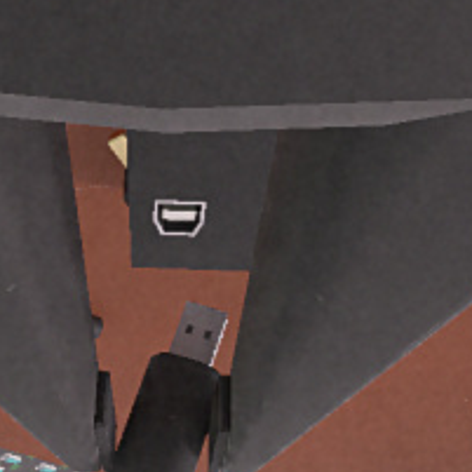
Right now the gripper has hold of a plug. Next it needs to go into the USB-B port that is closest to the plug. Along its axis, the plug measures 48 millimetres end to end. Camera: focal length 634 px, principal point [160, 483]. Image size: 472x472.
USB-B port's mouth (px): [179, 218]
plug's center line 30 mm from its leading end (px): [156, 458]
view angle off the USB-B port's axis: 48 degrees
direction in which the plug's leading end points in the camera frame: [0.32, -0.92, 0.24]
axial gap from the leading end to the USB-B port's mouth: 20 mm
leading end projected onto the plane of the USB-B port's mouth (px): [207, 232]
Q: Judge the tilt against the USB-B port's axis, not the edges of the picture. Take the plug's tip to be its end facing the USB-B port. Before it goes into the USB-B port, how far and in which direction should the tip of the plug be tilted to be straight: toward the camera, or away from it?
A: 4° away from the camera
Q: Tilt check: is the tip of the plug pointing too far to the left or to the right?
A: right
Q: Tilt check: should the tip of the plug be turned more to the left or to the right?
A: left
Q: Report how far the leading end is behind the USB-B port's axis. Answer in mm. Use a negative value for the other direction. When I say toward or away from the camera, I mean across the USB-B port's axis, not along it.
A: +4
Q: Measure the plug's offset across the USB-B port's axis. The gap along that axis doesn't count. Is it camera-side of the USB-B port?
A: No.
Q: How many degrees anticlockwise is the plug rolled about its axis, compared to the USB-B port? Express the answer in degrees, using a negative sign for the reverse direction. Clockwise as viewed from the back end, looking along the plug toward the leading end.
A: 0
